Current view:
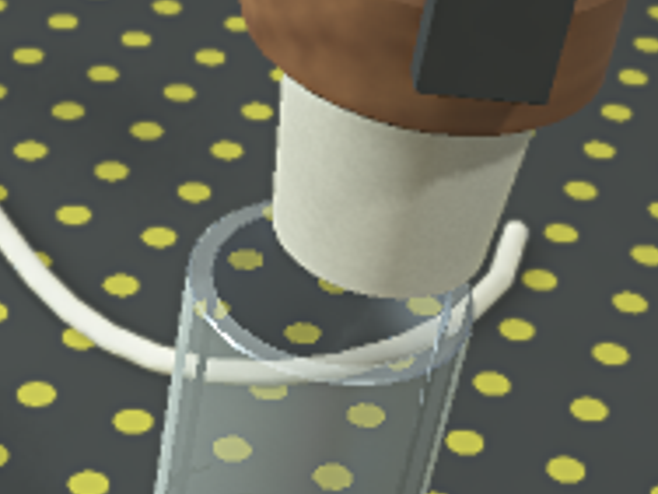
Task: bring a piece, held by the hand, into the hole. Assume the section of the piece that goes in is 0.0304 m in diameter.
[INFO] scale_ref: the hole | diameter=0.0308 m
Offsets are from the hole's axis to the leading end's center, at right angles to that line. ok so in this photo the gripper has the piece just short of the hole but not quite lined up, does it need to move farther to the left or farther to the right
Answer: farther to the left
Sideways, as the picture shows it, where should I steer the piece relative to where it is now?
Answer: Further left
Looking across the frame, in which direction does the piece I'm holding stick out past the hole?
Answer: To the right.
